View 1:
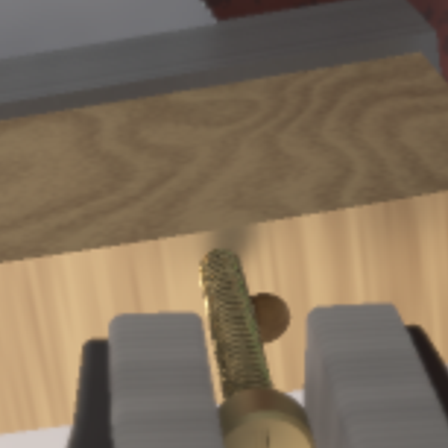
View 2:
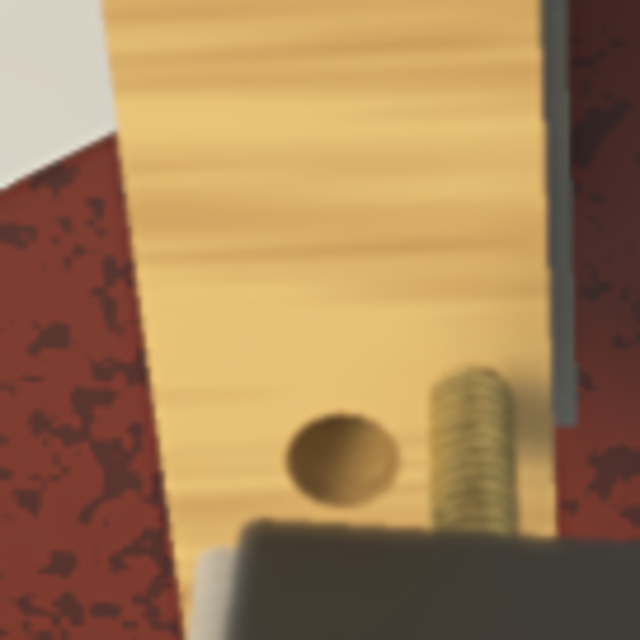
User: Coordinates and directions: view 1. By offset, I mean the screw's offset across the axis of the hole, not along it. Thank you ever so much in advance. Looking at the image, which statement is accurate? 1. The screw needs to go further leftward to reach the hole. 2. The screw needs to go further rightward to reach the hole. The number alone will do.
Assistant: 2
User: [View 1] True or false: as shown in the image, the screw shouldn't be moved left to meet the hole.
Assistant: True
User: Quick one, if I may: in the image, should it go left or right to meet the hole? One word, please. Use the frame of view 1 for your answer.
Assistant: right
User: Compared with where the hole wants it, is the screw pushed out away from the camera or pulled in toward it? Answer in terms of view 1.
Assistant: Pulled in
